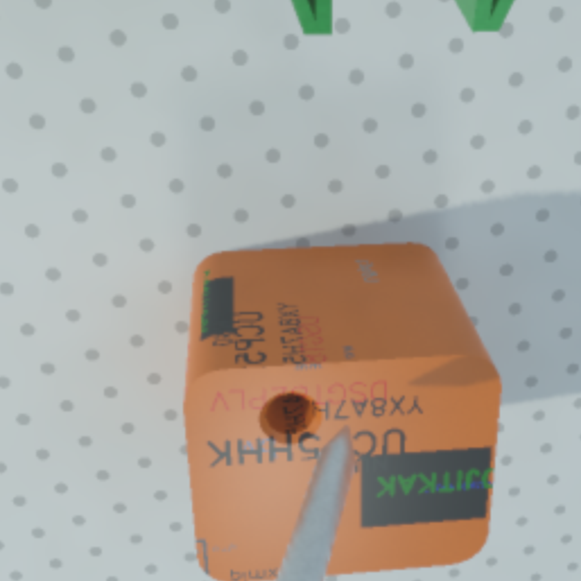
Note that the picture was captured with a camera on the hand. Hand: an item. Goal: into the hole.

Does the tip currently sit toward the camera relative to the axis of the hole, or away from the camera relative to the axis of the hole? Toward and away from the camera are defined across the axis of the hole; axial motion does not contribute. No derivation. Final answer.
Toward

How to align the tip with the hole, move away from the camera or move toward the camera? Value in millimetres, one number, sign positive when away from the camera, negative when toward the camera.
3

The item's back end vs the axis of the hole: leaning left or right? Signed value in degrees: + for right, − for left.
-17

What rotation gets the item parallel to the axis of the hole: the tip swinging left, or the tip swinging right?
Left

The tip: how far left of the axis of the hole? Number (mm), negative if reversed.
-9
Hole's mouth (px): (290, 418)
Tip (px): (346, 427)
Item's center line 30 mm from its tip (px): (307, 555)
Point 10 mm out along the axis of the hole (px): (294, 452)
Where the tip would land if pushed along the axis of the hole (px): (340, 396)
